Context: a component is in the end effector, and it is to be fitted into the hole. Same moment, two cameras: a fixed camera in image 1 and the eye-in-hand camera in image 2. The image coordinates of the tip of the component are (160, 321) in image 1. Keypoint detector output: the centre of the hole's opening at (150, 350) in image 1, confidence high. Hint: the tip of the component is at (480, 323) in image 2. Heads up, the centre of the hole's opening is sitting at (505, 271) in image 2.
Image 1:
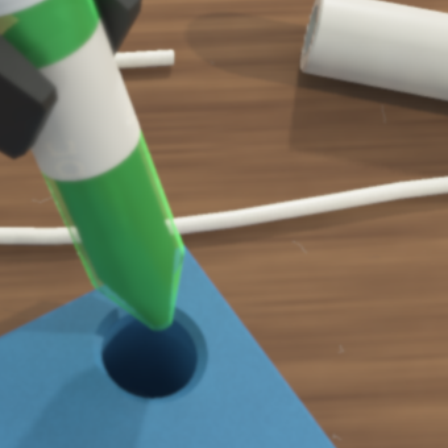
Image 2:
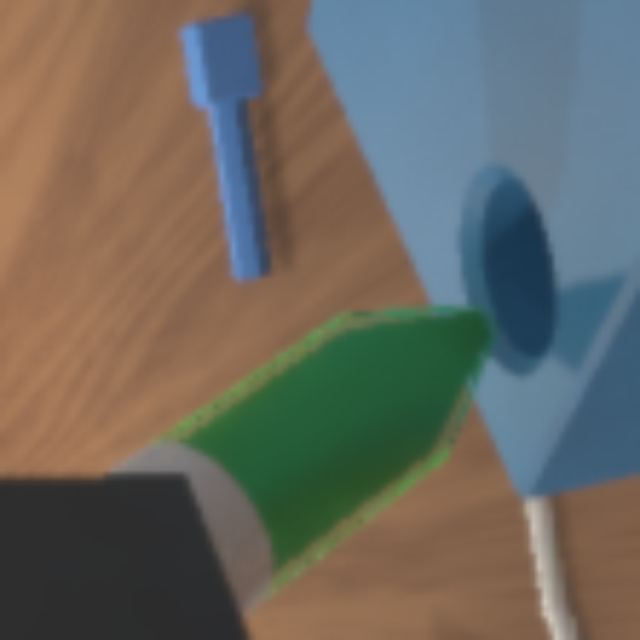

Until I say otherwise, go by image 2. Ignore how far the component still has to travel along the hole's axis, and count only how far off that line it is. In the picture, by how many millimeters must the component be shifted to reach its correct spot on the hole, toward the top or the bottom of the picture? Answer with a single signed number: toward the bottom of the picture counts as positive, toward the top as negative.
-4 mm
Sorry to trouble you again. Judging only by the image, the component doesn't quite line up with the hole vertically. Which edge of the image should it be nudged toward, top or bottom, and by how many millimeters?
Top, 4 mm
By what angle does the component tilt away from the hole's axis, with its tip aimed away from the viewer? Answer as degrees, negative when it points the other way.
24
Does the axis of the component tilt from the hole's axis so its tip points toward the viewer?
no
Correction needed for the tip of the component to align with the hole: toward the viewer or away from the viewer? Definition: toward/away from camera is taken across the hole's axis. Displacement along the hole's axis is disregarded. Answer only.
toward
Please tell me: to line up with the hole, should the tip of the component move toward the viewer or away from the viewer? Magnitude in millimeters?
1 mm toward
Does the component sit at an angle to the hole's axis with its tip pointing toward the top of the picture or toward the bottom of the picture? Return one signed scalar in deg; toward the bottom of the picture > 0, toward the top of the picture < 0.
-17
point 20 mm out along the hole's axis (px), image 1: (167, 296)
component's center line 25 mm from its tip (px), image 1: (117, 216)
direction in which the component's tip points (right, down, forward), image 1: [0.36, 0.71, 0.61]
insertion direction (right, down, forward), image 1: [-0.02, 0.50, 0.87]
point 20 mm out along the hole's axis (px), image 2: (305, 313)
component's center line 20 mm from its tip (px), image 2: (347, 420)
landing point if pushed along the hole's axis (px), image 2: (506, 318)
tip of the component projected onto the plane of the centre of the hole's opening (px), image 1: (158, 328)
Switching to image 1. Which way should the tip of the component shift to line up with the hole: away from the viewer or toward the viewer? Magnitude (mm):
5 mm toward
